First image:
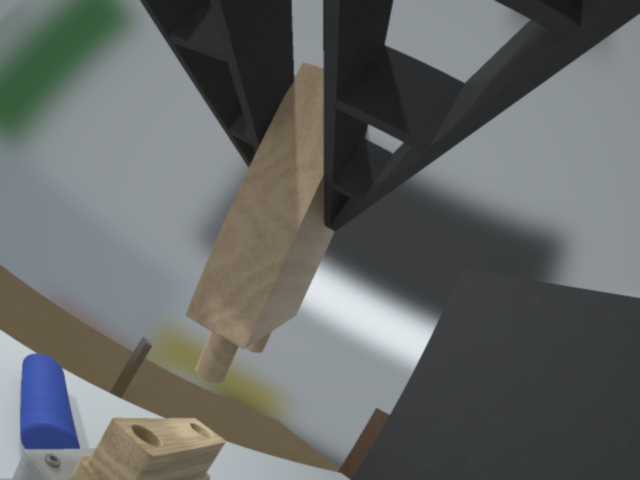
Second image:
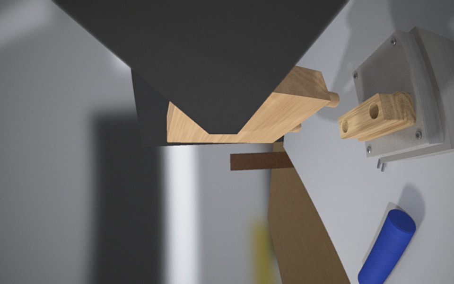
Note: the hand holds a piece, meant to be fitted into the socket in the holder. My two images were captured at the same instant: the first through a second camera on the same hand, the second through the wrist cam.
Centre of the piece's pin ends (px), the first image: [233, 360]
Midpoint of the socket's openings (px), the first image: [177, 433]
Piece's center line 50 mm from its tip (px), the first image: [308, 191]
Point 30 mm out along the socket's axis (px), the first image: [231, 346]
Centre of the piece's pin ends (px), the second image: [315, 114]
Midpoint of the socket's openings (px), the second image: [357, 119]
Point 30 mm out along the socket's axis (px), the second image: [310, 119]
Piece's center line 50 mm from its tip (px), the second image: [225, 106]
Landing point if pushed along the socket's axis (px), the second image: [356, 114]
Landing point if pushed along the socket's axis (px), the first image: [185, 439]

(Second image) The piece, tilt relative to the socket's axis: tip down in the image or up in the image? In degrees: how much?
Down, 4 deg

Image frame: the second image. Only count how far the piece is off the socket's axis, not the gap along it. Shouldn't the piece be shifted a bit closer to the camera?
Yes

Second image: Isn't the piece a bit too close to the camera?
No

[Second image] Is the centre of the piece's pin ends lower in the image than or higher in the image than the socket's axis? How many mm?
Higher, 2.7 mm

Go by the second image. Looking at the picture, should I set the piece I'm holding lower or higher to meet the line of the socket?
lower

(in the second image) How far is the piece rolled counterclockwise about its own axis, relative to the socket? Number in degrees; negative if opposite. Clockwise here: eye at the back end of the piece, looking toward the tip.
9

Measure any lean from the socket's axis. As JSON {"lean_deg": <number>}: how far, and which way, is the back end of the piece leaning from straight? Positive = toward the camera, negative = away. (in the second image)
{"lean_deg": 19}

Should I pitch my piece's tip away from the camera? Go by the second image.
No.
